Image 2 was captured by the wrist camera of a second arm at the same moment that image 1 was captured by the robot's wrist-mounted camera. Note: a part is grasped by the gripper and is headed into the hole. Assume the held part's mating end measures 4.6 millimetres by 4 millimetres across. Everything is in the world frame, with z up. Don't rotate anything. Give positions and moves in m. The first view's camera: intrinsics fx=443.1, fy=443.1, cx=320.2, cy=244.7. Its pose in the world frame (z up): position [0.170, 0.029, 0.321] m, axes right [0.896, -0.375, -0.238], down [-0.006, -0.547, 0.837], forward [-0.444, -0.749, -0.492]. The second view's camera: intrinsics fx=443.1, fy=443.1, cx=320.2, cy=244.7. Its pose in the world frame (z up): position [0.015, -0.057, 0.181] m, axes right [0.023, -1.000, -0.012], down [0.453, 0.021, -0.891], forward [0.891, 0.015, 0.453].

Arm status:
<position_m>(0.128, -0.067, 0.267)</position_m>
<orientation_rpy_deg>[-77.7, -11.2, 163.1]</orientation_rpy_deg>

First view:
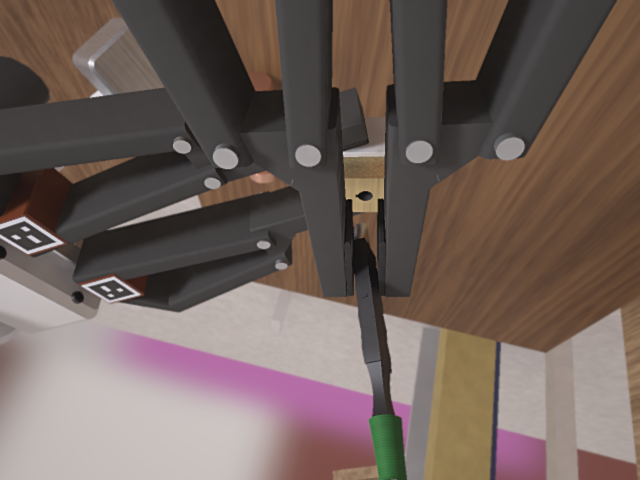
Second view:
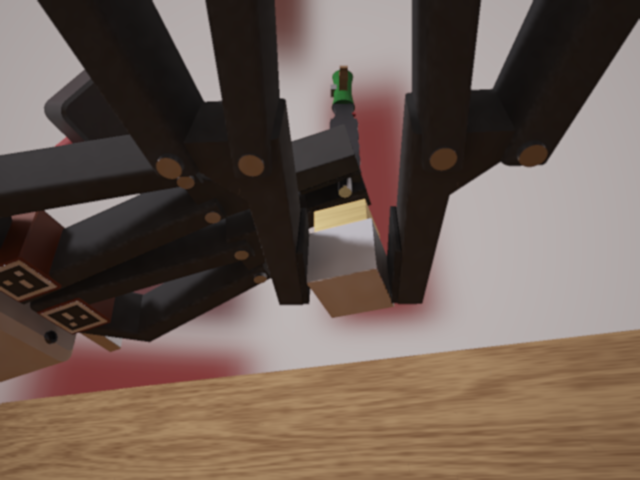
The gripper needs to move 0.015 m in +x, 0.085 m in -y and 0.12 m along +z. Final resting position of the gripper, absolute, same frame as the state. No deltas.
(0.143, -0.152, 0.387)
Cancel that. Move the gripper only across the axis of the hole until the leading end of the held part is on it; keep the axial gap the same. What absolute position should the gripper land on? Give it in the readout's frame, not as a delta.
(0.129, -0.067, 0.267)
